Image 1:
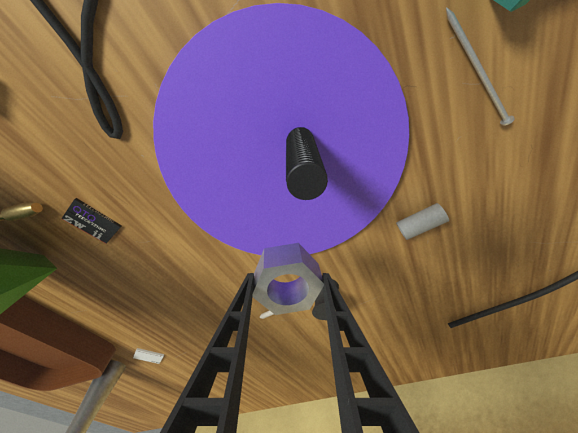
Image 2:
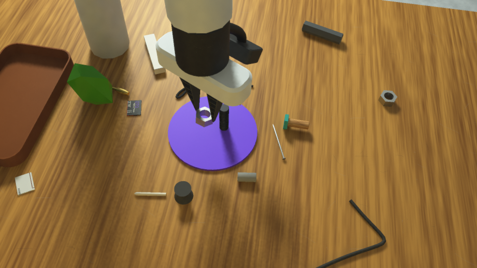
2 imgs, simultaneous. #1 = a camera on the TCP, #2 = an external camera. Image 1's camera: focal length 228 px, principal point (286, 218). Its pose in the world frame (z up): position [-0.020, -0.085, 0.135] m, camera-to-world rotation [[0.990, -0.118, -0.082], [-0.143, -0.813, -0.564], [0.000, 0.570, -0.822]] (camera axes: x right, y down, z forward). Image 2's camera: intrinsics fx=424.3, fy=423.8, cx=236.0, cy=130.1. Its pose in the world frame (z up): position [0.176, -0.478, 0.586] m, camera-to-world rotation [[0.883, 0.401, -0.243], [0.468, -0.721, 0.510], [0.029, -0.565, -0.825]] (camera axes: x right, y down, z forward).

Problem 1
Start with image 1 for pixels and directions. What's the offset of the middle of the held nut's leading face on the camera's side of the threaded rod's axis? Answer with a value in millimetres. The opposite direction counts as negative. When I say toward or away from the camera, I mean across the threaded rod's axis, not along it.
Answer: -39
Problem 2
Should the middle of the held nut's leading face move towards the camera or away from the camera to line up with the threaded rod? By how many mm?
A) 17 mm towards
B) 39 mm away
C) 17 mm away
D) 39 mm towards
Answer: D
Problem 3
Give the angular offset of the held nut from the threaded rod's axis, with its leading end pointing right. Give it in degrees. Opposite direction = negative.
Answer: -4
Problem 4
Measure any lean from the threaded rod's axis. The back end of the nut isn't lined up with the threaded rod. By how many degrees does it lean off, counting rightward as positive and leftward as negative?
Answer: +4°
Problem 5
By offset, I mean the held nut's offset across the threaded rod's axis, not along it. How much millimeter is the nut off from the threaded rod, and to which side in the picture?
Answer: 10 mm to the left
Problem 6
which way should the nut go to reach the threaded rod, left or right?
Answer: right
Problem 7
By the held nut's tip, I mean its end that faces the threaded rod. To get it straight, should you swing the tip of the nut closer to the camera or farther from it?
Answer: closer
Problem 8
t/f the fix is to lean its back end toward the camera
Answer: false
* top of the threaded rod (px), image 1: (307, 182)
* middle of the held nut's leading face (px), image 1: (285, 268)
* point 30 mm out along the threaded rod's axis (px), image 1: (315, 233)
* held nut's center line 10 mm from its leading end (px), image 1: (287, 284)
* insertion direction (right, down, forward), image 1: [0.00, -0.57, 0.82]
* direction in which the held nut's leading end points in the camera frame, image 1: [-0.07, -0.46, 0.89]
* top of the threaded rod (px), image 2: (224, 107)
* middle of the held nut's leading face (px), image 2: (204, 119)
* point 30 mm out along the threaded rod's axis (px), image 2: (224, 95)
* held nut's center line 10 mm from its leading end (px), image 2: (204, 115)
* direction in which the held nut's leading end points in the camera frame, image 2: [-0.16, 0.61, 0.77]
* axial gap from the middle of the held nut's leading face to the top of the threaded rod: 5 mm
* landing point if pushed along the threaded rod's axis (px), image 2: (204, 121)
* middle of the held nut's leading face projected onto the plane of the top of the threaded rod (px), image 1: (285, 260)
